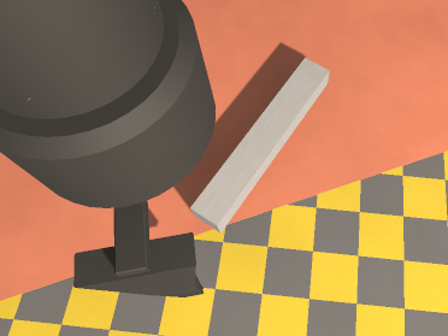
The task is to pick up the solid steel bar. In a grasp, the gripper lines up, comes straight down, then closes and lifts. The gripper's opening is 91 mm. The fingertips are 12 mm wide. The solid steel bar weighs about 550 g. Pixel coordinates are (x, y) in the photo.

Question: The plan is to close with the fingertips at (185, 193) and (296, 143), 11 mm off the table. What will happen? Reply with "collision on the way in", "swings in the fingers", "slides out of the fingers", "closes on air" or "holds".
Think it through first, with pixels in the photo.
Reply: Way in: clear.
The fingers overlap it by 9 mm from their tips.
Width at the pads: 65 mm
Once gripped, the pads press on it about 25° from head-on.
Weight: about 550 g
Center of mass: (265, 139), 26 mm horizontally from the middle of where it's gripped
That's more twist than the pads can resist.
Answer: swings in the fingers
